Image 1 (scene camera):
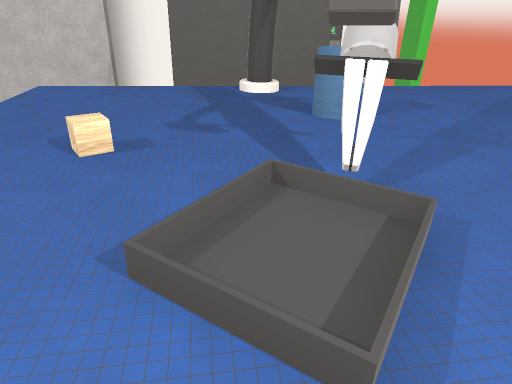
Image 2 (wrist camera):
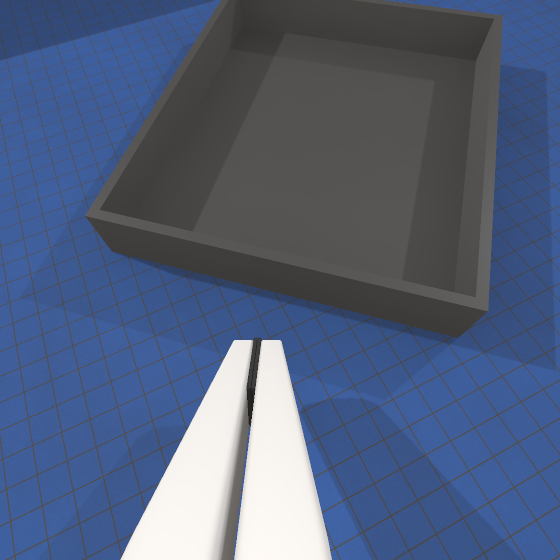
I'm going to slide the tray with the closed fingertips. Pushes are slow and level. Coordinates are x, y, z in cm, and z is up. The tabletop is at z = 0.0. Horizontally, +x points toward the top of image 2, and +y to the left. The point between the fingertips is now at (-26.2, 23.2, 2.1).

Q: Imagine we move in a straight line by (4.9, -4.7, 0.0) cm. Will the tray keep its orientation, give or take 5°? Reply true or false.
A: false
